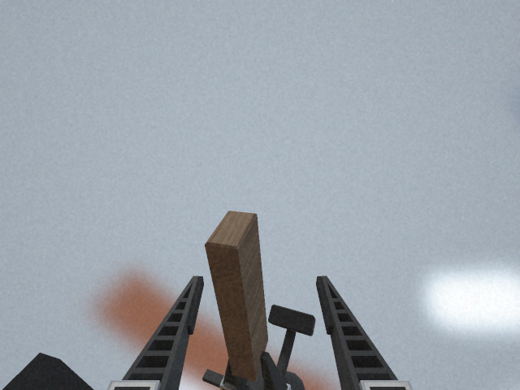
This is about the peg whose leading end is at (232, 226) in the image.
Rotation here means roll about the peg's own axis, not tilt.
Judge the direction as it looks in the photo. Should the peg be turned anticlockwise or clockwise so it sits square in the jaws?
Clockwise
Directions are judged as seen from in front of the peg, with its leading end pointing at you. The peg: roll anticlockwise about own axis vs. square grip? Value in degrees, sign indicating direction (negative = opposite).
5
